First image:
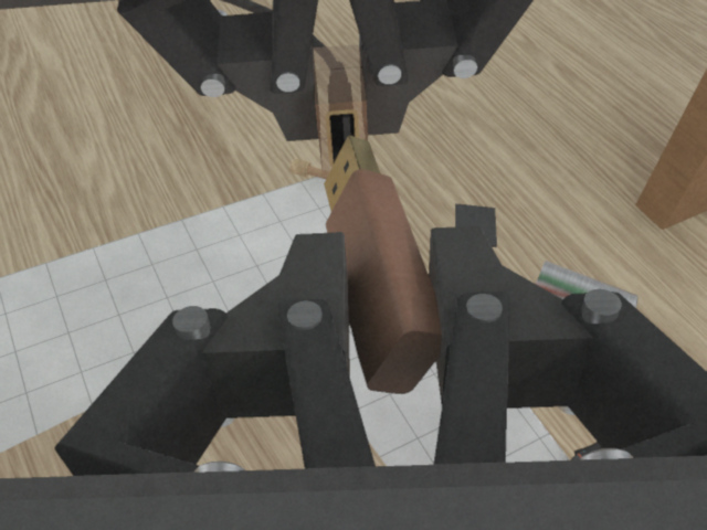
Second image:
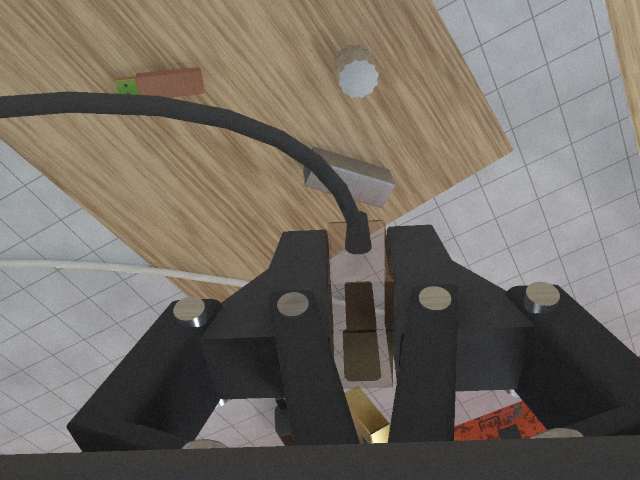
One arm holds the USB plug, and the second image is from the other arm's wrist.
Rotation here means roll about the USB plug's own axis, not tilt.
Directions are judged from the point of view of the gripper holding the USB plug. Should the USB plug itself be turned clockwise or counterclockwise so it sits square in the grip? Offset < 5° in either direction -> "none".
Counterclockwise

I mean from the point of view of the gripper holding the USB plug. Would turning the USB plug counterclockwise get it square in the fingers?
Yes
